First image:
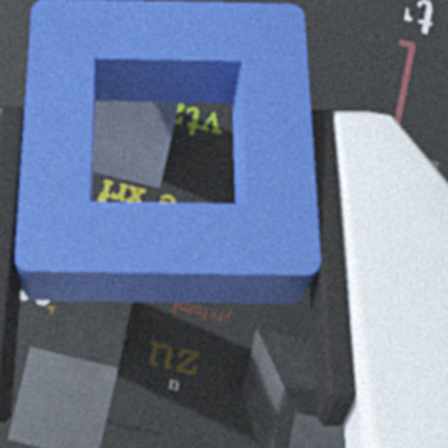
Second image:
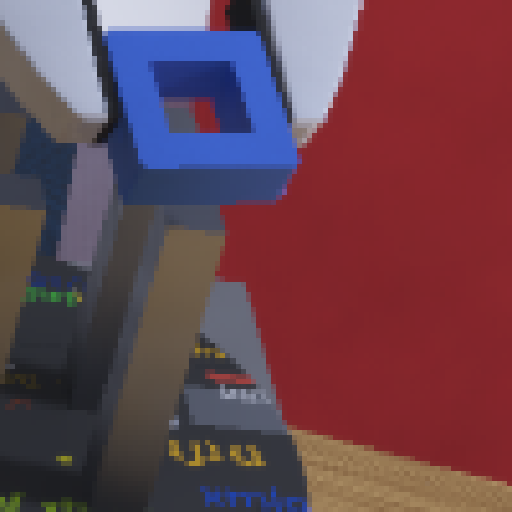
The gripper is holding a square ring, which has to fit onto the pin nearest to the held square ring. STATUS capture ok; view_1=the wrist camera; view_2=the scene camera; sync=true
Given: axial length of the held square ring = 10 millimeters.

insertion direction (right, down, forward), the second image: [-0.26, 0.87, 0.42]
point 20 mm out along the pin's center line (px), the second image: (225,102)
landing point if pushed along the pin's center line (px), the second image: (162,202)
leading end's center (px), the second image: (180,135)
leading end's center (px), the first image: (164,167)
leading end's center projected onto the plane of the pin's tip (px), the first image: (164,164)
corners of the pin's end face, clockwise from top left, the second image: (159,193), (218,201), (227,234), (167,226)
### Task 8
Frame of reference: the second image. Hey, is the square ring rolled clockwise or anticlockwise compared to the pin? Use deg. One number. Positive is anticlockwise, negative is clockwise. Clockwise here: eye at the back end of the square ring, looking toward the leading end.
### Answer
+13
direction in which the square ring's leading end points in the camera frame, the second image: [-0.35, 0.62, 0.70]
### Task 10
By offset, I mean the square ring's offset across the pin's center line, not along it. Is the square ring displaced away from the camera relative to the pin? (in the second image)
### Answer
Yes
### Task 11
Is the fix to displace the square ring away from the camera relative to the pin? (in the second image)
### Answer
No
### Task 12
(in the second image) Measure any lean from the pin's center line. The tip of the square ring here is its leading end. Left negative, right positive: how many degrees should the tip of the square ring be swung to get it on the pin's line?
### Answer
8°
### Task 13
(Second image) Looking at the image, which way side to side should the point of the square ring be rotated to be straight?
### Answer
Right
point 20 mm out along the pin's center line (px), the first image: (119,133)
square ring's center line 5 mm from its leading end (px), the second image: (191,116)
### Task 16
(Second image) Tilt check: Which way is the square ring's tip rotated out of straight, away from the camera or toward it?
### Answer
The tip is rotated 20° away from the camera.
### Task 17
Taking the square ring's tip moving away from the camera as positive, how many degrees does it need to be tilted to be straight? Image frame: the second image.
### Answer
-20°
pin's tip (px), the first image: (126,134)
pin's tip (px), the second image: (193,214)
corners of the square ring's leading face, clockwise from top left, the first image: (37,44), (290,49), (305,304), (21,301)
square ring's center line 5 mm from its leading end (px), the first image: (166,148)
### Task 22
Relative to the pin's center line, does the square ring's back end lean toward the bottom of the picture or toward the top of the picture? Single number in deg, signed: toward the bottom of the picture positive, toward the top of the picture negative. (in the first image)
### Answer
-22
